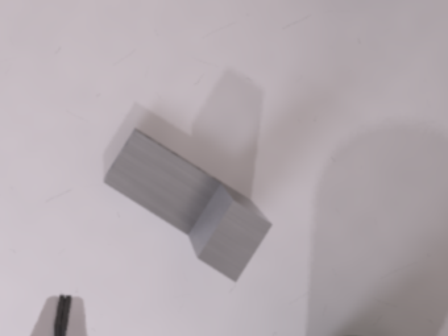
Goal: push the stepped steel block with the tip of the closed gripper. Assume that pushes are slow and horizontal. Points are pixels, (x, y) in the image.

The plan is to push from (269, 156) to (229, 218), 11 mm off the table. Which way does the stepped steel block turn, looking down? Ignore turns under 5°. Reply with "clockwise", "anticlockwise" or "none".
clockwise

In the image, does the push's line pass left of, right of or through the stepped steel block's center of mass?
Right of it

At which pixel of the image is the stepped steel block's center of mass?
(200, 209)

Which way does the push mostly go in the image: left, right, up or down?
down
